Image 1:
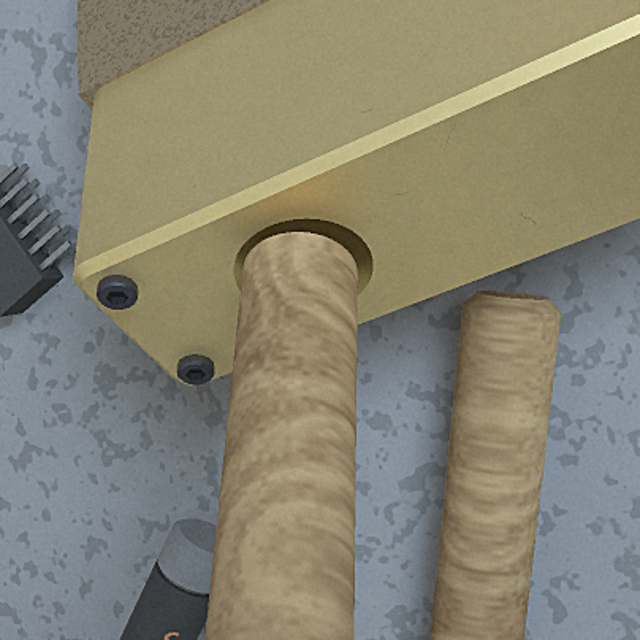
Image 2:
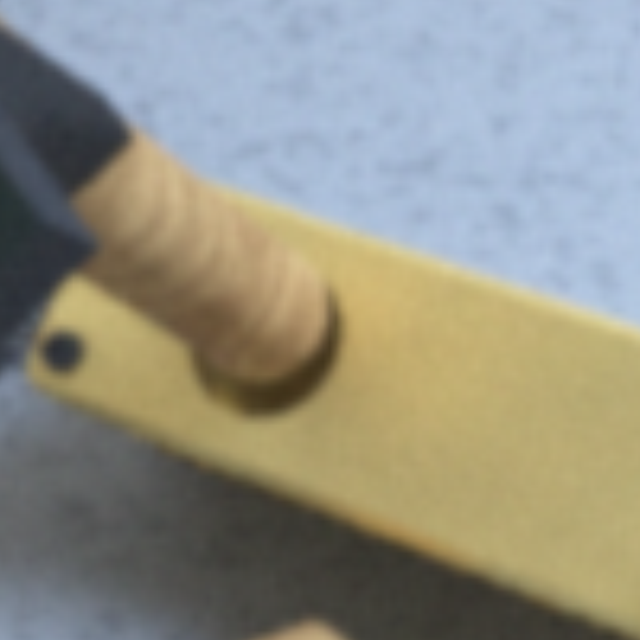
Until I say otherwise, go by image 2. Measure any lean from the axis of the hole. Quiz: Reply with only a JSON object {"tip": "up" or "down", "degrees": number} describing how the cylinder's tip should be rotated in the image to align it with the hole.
{"tip": "up", "degrees": 4.0}
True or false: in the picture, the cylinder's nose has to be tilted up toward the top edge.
True
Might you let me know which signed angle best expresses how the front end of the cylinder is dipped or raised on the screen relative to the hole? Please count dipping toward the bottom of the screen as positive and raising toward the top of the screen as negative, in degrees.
+4.0°
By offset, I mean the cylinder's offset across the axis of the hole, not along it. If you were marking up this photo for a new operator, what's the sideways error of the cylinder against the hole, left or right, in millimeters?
Right, 1.4 mm
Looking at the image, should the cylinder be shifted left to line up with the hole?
Yes
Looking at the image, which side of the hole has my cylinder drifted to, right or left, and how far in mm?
Right, 1.4 mm
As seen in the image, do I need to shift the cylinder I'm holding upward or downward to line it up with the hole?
downward
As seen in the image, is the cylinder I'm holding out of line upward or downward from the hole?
upward
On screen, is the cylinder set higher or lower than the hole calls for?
higher
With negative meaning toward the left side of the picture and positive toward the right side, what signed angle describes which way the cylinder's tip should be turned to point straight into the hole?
-3.0°
